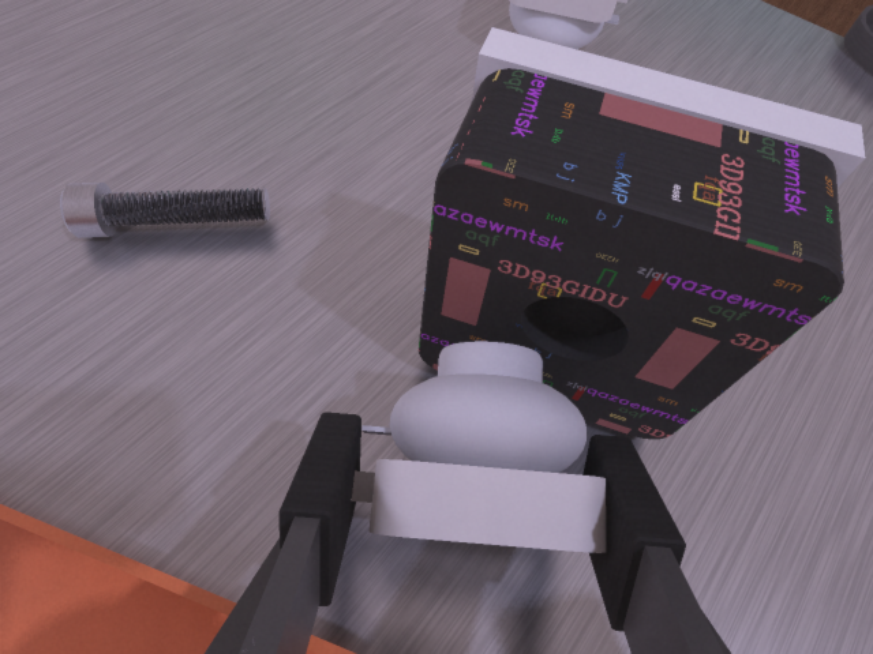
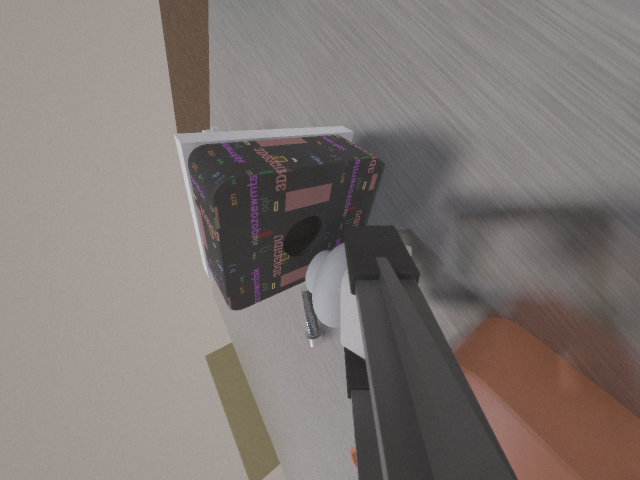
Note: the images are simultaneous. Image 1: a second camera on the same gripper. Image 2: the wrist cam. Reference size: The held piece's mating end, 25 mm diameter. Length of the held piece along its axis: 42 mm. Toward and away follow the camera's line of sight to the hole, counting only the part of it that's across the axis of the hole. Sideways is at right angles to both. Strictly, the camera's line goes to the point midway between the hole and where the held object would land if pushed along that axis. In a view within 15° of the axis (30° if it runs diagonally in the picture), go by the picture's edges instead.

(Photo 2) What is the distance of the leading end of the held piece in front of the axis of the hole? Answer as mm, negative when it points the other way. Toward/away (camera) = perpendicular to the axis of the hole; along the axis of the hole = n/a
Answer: -17
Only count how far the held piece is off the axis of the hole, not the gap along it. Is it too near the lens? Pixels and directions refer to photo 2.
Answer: No
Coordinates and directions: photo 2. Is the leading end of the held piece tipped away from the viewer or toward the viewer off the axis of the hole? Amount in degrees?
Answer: 4° away
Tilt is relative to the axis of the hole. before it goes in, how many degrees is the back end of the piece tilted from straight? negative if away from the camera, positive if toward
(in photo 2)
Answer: +4°
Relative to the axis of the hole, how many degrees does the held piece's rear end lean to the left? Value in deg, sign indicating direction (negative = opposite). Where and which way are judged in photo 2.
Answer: -21
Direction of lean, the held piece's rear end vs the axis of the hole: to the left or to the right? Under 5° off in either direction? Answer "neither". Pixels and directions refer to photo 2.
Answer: Right
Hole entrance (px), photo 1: (573, 330)
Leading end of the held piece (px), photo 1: (490, 354)
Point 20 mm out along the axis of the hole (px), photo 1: (556, 401)
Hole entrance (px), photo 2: (305, 237)
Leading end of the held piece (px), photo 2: (319, 271)
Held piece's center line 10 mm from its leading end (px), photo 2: (334, 277)
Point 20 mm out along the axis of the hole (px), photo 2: (328, 261)
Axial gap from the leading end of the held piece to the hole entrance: 11 mm
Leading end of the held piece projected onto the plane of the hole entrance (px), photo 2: (308, 257)
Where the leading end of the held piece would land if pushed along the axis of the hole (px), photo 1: (502, 317)
